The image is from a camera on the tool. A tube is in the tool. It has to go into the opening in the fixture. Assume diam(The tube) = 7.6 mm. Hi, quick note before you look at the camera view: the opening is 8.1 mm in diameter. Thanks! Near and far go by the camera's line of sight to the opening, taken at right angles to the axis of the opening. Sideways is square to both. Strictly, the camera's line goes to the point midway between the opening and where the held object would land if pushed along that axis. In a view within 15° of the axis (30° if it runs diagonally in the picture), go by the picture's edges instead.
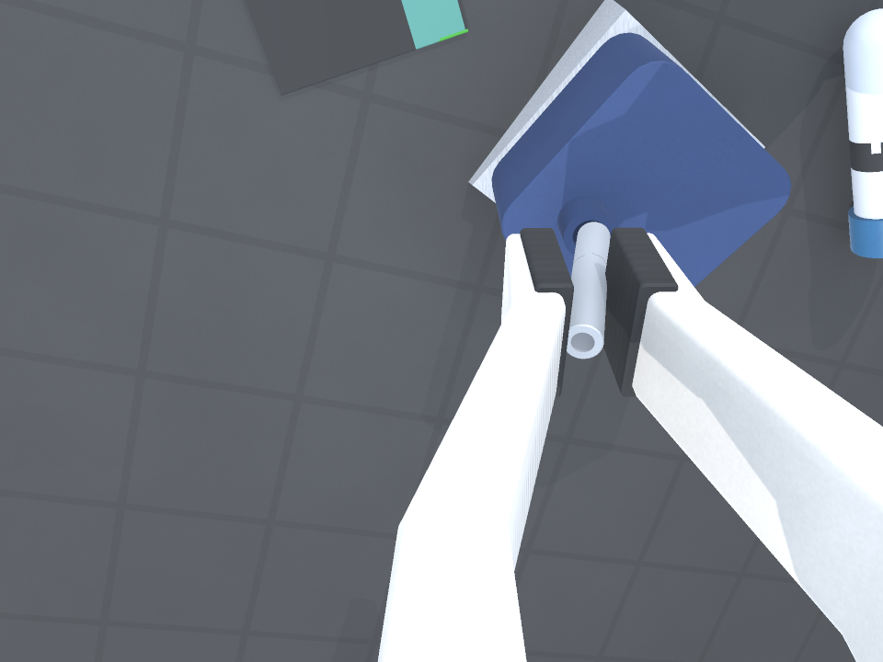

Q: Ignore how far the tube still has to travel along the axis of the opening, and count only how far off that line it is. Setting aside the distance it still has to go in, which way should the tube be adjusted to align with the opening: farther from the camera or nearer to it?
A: Farther

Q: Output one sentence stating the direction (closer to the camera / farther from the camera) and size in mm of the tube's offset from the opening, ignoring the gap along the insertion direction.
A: The tube is 1.3 mm closer to the camera.

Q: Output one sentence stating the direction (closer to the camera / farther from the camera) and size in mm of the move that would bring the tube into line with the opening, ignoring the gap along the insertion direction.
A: Move it 1.3 mm farther from the camera.

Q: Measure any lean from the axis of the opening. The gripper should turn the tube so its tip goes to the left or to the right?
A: So the tip goes to the left.

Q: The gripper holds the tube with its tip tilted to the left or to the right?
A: The tip is tilted to the right.

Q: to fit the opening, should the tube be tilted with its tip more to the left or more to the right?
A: left

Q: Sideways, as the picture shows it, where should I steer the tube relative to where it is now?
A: Further left

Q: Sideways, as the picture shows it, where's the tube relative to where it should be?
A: Too far right

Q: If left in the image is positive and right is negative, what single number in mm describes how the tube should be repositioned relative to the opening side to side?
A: +0.8 mm

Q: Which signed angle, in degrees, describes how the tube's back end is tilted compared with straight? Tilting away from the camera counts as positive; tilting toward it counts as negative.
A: -6.9°

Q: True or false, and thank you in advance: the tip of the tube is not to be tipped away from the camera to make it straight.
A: True
